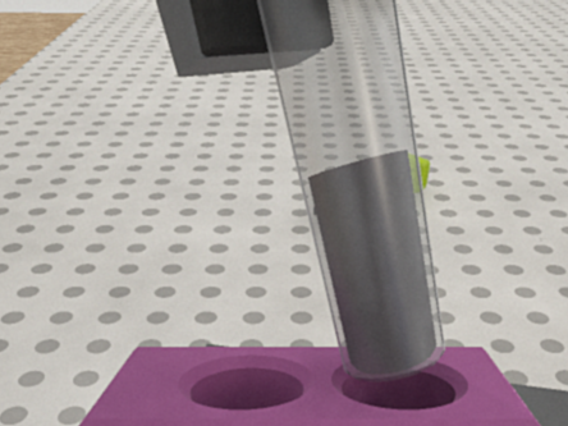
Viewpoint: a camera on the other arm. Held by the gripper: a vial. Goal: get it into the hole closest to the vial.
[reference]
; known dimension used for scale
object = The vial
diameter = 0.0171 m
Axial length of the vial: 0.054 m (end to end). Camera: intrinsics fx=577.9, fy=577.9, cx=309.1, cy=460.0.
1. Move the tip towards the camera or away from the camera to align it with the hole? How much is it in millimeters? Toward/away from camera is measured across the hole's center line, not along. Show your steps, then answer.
Tip at [394, 361], hole at [398, 379]
Gap along the axis ≈ 2.0 mm
Pushed straight in, it lands at [393, 373]
Its miss has a component of 6.5 px away from the camera
Scale that way ≈ 2.34 px/mm
Offset = 6.5 / 2.34 = 2.8 mm
Answer: Towards, 2.8 mm
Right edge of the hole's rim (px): [457, 383]
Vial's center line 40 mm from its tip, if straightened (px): [417, 76]
